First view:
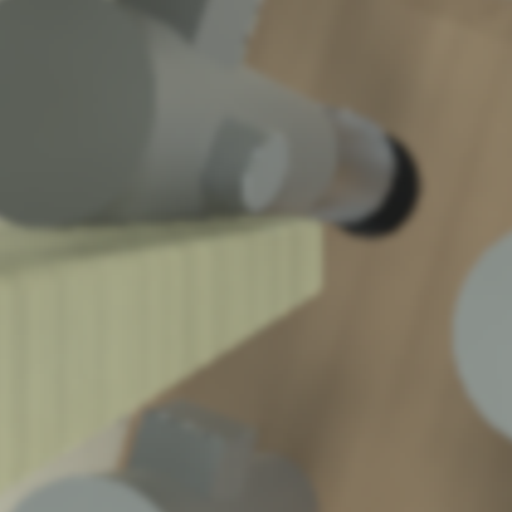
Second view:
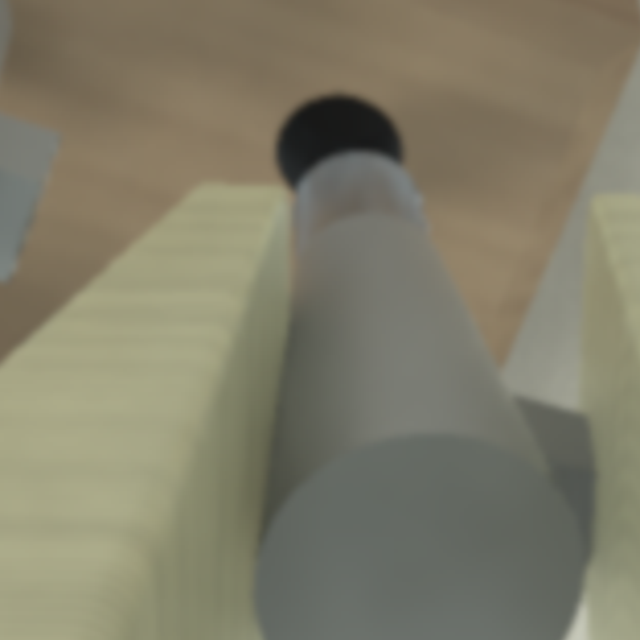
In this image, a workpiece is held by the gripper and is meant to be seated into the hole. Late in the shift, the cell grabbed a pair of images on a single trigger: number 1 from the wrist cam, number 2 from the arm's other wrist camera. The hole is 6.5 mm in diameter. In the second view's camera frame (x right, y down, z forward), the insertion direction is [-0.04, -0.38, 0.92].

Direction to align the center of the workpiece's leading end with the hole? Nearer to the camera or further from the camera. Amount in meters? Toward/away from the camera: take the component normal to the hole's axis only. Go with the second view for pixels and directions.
nearer, 0.0003 m
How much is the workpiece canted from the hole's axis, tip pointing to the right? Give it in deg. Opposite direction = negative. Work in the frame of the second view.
-6
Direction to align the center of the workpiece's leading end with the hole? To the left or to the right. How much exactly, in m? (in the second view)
left, 0.0012 m
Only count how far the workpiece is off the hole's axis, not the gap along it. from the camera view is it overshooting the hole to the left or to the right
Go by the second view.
to the right
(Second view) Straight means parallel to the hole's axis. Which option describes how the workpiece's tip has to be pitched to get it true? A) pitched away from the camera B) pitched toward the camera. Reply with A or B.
B
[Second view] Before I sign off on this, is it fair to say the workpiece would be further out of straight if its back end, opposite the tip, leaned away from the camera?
No
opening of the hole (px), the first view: (369, 185)
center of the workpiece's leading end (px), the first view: (343, 168)
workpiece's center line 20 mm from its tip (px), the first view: (180, 132)
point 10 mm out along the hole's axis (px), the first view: (310, 191)
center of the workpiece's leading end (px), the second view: (356, 212)
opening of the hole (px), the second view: (339, 153)
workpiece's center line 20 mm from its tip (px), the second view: (390, 404)
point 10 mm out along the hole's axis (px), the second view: (327, 243)
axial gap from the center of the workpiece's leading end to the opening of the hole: 0.0058 m
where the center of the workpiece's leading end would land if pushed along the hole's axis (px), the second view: (362, 162)
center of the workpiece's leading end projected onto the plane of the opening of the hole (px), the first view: (376, 165)
